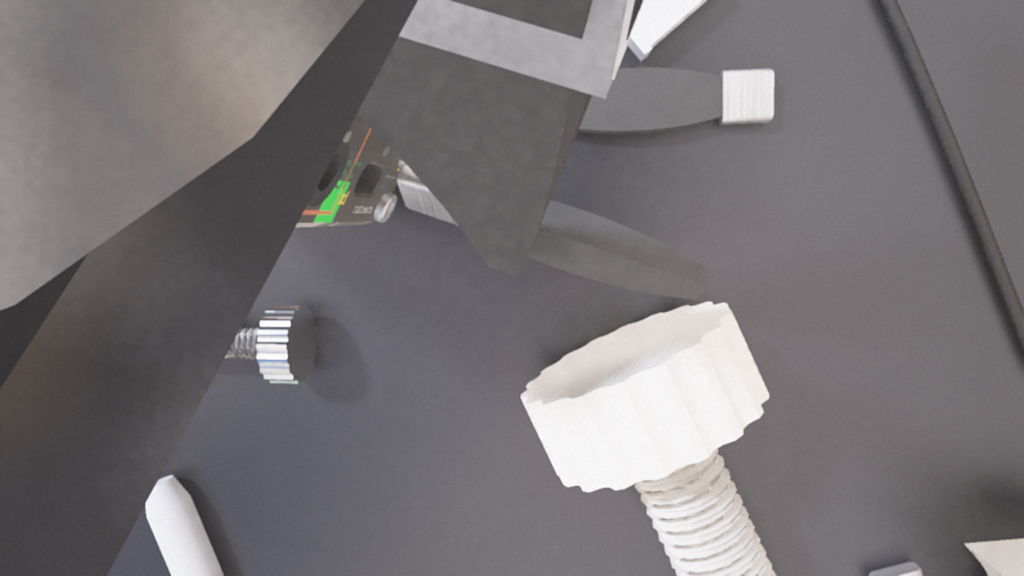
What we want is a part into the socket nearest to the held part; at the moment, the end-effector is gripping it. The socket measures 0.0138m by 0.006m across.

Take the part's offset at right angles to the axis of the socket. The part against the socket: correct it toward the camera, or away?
away

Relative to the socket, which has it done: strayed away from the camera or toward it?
toward

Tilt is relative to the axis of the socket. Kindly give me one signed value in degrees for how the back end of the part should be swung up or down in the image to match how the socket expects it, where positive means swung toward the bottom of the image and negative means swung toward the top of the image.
+8°

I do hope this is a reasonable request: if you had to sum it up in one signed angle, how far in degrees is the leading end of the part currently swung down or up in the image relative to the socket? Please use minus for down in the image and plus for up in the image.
-8°

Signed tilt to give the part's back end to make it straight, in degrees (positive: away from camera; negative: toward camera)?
+6°

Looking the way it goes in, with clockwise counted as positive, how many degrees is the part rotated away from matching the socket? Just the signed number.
+26

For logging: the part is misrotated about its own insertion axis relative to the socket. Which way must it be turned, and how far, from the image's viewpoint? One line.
counterclockwise 26 degrees

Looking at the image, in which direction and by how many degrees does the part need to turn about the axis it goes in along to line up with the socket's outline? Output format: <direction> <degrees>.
counterclockwise 26

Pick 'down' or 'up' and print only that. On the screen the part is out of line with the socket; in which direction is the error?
up

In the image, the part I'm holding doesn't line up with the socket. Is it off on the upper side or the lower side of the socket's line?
upper
